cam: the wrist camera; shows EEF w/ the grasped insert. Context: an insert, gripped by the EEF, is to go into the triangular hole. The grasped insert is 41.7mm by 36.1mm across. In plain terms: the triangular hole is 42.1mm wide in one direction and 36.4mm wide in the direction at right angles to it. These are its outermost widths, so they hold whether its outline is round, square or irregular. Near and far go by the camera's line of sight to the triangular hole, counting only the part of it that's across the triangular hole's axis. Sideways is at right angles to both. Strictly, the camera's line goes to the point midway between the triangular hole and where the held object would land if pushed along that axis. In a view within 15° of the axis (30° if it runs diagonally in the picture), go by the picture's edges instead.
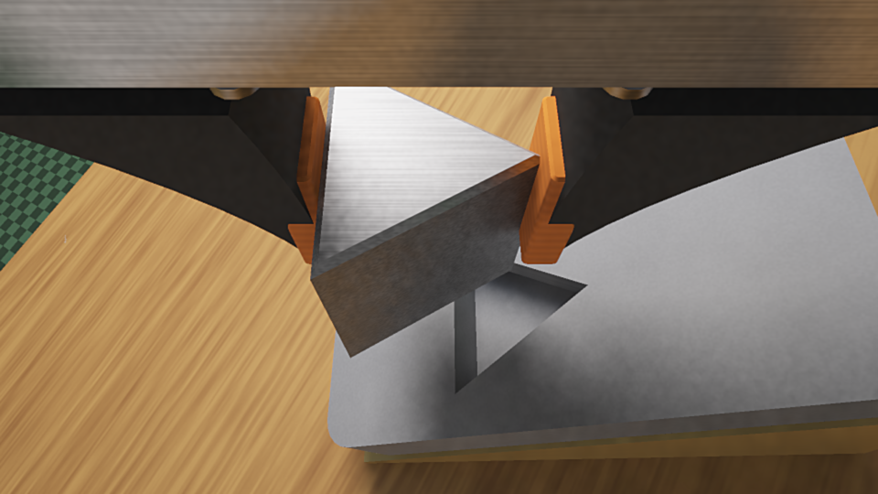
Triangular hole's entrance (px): (495, 305)
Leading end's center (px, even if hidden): (408, 271)
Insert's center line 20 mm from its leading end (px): (404, 231)
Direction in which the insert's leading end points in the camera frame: [0.00, 0.43, 0.90]
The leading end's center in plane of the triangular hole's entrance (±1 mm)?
No
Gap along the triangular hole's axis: 24.0 mm
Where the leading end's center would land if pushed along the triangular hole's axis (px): (460, 304)
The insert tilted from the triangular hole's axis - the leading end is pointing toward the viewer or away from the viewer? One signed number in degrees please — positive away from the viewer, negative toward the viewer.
+27.6
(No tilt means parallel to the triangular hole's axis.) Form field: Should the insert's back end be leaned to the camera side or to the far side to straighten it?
The back end should be leaned 27.6° to the far side.
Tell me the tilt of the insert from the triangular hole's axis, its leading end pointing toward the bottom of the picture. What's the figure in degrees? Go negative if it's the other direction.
+19.3
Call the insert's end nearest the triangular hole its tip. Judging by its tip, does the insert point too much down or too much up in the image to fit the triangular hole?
down
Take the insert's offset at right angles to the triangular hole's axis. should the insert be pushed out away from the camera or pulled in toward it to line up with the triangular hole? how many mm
pulled in toward the camera, 9.4 mm
